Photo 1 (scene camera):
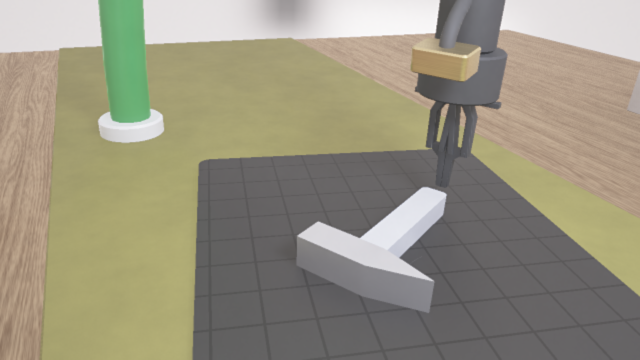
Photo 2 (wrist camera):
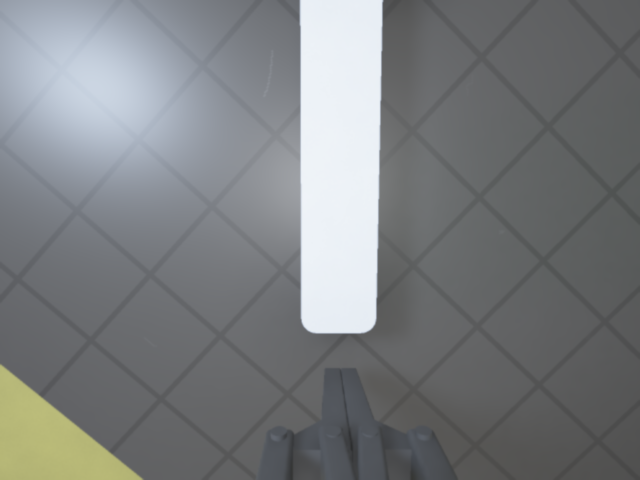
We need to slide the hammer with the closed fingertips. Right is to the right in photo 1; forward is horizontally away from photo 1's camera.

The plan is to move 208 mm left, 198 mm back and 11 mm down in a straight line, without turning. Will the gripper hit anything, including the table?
Yes.
